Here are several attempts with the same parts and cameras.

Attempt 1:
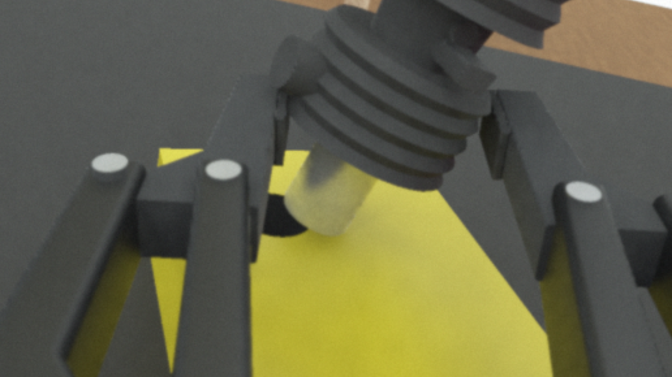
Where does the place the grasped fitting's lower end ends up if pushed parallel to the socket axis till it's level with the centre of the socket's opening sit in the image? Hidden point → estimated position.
[312, 223]
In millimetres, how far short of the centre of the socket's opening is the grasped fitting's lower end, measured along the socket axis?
2.1 mm

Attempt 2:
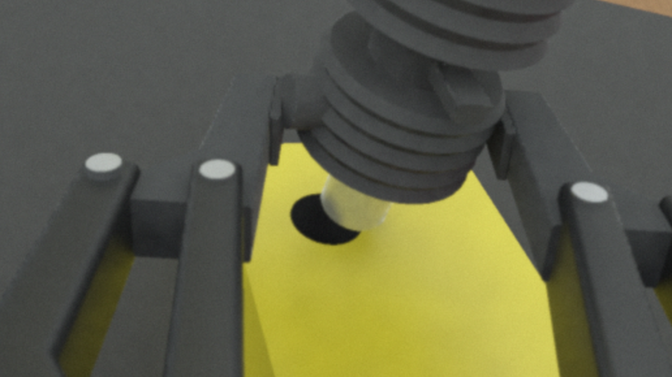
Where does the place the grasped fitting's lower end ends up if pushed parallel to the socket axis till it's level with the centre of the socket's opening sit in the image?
[348, 221]
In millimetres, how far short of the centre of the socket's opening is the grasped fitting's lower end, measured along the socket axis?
4.0 mm

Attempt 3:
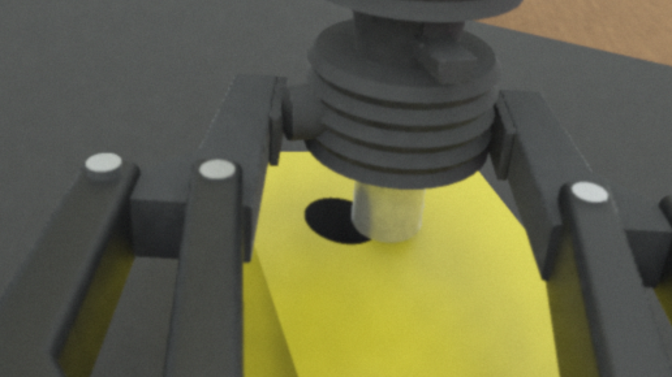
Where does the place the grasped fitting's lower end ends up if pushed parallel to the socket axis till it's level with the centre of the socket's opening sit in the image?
[384, 226]
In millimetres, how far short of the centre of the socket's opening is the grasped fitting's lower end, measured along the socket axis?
1.0 mm

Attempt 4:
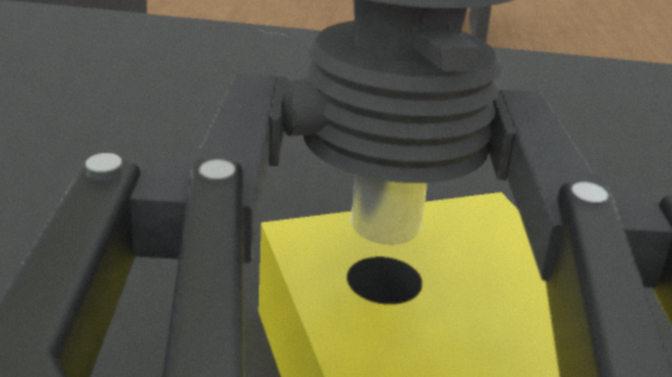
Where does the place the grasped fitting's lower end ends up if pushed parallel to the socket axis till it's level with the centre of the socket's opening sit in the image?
[380, 269]
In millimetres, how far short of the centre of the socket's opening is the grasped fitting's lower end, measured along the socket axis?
10.0 mm
